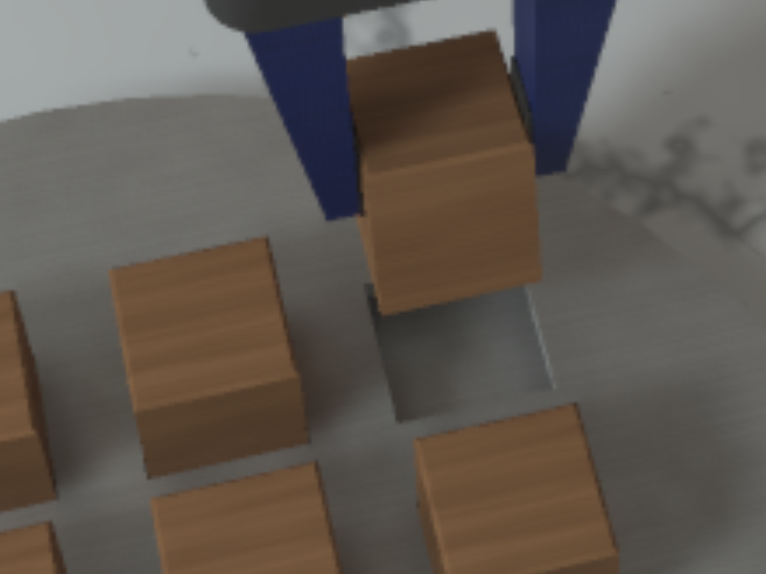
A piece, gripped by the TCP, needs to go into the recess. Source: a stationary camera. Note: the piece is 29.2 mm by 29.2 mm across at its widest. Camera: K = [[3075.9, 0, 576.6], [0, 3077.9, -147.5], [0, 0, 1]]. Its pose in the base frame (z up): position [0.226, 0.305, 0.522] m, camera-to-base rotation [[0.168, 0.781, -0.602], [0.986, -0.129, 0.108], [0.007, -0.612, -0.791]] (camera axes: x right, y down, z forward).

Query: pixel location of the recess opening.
(458, 335)
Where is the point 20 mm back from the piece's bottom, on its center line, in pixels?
(438, 166)
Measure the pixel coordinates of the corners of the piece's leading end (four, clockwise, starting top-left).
(356, 200), (501, 169), (536, 281), (385, 314)
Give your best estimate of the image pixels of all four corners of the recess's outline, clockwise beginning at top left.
(363, 284), (518, 251), (556, 388), (397, 423)
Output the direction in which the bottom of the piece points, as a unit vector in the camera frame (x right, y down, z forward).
[0.03, 0.74, 0.68]
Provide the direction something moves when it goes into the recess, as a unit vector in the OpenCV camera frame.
[-0.01, 0.61, 0.79]
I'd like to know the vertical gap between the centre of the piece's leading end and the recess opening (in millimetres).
23.3
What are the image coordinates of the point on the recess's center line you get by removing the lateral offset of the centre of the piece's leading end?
(455, 272)
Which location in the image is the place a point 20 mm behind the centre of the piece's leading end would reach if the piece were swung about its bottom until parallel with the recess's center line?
(441, 182)
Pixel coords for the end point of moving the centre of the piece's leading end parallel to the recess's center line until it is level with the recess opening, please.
(448, 304)
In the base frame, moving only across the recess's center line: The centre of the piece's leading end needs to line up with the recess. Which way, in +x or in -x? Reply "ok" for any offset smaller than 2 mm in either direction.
+x
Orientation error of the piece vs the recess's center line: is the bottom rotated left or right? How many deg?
2° right
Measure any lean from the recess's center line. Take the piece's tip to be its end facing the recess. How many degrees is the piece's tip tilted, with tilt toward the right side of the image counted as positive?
2°
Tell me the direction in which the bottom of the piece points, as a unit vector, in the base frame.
[0.17, 0.01, -0.99]
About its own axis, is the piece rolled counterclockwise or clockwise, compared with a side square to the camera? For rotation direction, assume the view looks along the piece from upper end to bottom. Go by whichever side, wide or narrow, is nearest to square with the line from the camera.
Counterclockwise
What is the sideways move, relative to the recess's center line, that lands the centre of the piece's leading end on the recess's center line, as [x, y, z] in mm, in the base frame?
[6.8, 0.9, 0.0]
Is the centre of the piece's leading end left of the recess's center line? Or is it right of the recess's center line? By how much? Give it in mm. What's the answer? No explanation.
1.6 mm left
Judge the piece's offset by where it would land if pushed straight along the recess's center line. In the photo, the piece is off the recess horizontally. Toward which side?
The left side
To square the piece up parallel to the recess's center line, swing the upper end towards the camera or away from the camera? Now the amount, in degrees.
10° towards
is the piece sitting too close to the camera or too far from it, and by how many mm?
too far from the camera, 6.7 mm
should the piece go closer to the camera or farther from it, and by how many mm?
closer to the camera, 6.7 mm
